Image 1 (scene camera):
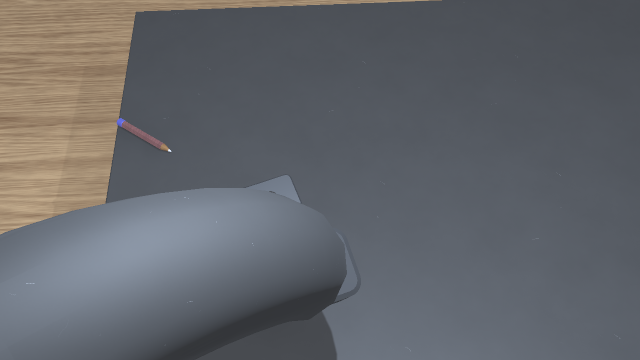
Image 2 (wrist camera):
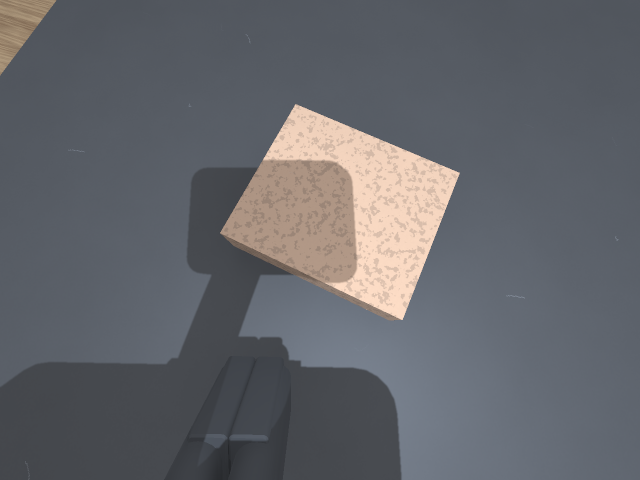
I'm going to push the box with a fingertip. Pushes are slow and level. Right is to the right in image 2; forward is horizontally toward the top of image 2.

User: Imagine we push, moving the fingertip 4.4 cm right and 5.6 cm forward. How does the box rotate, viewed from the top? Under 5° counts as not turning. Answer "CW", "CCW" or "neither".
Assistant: CCW

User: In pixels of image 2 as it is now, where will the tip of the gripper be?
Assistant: (375, 234)

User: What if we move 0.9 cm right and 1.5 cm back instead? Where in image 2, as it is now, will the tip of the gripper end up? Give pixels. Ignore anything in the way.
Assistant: (281, 439)

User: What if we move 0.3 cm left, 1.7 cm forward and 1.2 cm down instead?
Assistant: (255, 338)

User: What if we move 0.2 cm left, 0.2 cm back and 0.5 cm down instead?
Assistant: (252, 392)

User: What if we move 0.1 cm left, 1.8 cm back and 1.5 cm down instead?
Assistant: (259, 433)

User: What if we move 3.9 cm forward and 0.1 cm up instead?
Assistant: (261, 278)
